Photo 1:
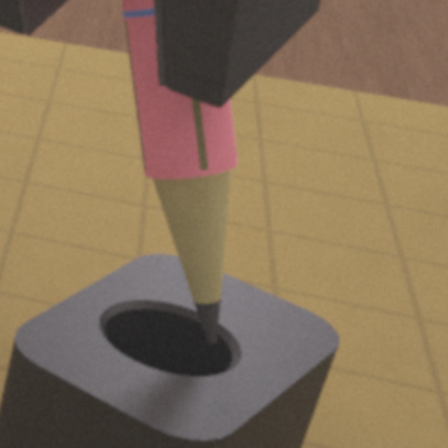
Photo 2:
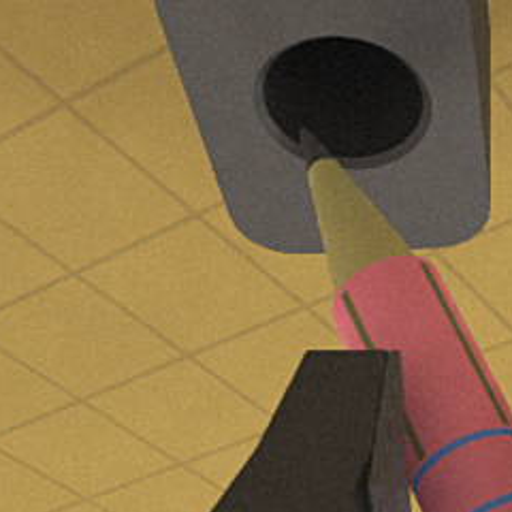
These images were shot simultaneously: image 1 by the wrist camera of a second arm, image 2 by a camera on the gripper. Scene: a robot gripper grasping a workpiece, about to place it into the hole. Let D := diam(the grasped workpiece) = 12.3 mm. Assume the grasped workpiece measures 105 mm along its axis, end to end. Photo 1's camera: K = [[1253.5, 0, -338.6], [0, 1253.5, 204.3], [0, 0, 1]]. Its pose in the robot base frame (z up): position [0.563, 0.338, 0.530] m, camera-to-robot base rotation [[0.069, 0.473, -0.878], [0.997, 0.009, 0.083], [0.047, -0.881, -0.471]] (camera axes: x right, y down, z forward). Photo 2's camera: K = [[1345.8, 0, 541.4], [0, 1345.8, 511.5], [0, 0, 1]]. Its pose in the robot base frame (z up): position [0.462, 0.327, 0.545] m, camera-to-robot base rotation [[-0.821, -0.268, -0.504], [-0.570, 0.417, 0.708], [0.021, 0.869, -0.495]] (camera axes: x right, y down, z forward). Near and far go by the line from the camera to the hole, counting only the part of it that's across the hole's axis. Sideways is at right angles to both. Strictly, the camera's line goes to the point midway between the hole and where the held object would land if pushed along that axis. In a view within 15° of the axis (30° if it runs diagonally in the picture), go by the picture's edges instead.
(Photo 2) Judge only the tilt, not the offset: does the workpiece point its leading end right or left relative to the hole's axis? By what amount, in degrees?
23° left
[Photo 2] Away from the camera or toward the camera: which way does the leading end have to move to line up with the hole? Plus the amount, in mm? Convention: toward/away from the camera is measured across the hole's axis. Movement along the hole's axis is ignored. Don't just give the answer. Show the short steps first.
Photo 2: leading end at (304, 132), hole at (343, 106)
Photo 1: leading end at (212, 342), hole at (169, 336)
Let g be the gap along the axis, d the offset away from photo 2's camera, and s the offset to the right in photo 2
s ≈ -4.0 mm
In photo 2 it looks 3.3 mm out along the axis: 0.69 g + 0.72 d + 0.01 s = 3.3
In photo 1 it looks 5.8 mm across the axis (right is positive): 0.58 d - 0.82 s = 5.8
Solving: g = 0.3 mm, d = 4.3 mm
So: 4.3 mm toward
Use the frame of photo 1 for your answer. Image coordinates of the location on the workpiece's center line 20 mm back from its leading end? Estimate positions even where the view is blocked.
(195, 208)
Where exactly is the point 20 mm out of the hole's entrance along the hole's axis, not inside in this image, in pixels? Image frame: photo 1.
(203, 216)
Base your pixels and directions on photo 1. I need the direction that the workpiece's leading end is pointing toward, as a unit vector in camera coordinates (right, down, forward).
[0.19, 0.97, 0.16]
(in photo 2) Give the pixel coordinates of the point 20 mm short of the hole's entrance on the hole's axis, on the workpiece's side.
(333, 244)
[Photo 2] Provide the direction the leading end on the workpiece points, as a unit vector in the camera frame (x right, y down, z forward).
[-0.41, -0.80, 0.44]
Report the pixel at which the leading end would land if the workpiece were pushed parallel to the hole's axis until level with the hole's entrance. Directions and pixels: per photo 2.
(304, 129)
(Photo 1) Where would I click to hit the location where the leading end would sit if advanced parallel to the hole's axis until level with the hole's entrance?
(211, 344)
